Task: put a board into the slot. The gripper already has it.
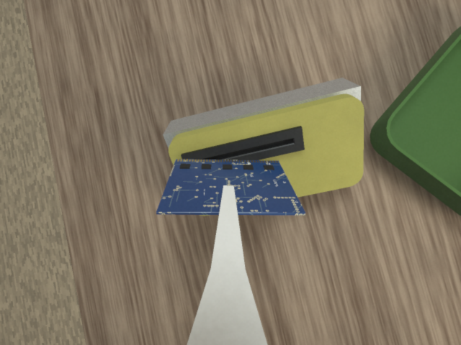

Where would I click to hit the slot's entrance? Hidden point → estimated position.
(242, 152)
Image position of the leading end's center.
(227, 160)
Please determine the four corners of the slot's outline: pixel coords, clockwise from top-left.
(192, 161), (293, 138), (293, 143), (194, 165)
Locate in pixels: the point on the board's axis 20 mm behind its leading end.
(228, 173)
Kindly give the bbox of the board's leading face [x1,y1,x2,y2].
[178, 159, 276, 162]
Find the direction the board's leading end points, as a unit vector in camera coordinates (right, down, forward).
[-0.04, -0.44, 0.90]
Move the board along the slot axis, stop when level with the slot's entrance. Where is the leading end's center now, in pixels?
(227, 155)
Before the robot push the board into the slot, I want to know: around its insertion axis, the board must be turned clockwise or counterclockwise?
Counterclockwise
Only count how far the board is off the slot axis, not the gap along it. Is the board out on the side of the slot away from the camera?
Yes
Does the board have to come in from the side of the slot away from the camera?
Yes
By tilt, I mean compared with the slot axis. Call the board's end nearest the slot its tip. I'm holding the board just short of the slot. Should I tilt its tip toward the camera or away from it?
Toward the camera.
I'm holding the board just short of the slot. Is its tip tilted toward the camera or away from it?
Away from the camera.
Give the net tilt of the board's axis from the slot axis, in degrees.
4
